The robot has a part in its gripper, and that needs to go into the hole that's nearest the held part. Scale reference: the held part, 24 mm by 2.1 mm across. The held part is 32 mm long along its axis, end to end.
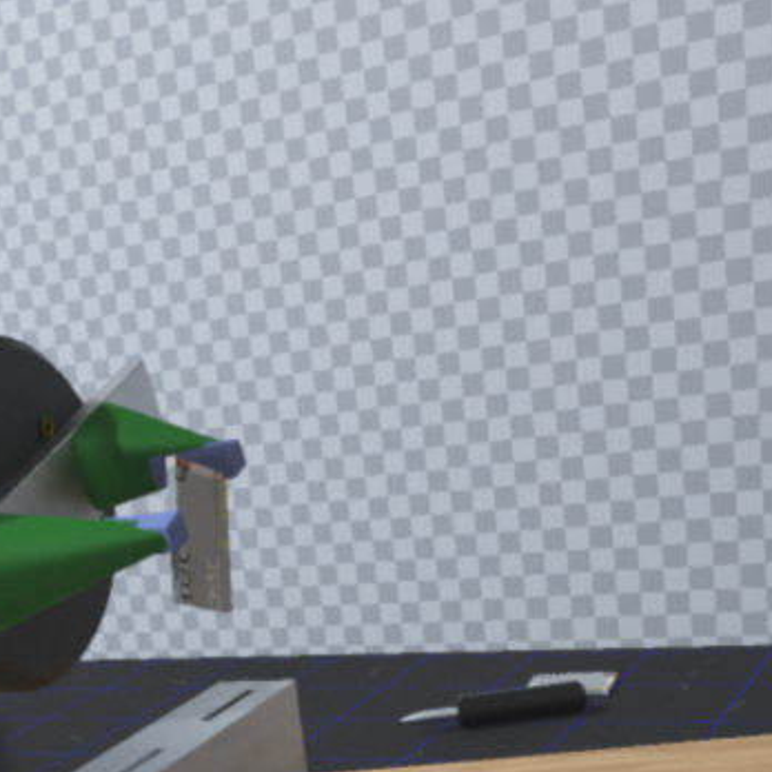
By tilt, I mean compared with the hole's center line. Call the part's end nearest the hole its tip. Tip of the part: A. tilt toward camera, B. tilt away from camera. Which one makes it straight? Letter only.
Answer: B
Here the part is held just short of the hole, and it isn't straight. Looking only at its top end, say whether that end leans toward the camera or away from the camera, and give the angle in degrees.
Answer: Away from the camera, 18°
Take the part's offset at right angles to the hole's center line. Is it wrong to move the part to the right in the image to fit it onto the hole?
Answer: No
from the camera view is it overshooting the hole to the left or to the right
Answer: to the left
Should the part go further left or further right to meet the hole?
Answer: right
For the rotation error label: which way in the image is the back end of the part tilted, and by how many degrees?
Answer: Right, 6°
